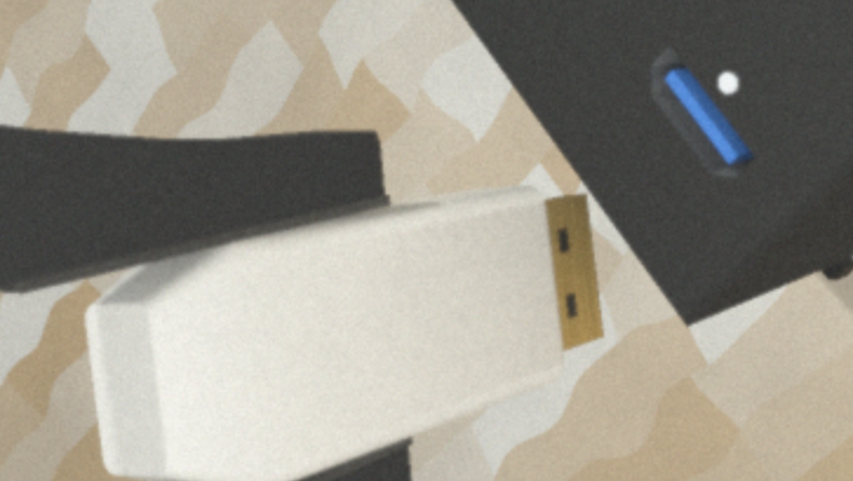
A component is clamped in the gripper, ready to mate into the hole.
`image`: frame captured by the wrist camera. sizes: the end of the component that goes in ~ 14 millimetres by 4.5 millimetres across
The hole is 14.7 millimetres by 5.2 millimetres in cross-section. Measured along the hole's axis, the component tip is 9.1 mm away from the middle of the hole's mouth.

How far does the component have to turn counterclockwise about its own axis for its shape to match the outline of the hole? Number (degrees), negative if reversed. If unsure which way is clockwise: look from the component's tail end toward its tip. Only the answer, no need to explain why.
35
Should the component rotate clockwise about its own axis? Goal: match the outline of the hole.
No
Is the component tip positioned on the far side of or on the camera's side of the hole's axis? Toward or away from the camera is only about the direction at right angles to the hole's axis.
Far side
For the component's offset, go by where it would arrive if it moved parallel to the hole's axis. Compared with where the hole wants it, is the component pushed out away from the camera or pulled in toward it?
Pushed out
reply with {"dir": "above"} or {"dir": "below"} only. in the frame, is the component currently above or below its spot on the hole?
{"dir": "below"}
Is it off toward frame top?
No
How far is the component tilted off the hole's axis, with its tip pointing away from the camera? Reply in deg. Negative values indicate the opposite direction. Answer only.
-1
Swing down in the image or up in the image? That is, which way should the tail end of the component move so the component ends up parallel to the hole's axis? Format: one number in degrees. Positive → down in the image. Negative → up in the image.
1
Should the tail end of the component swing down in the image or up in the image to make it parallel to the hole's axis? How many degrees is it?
Down, 1°
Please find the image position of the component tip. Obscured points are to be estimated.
(579, 265)
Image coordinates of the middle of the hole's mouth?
(696, 117)
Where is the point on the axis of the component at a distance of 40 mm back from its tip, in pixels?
(205, 368)
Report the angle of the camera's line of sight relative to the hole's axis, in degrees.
35°
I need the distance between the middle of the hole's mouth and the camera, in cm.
13.7 cm
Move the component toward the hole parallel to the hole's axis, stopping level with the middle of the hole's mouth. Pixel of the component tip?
(636, 247)
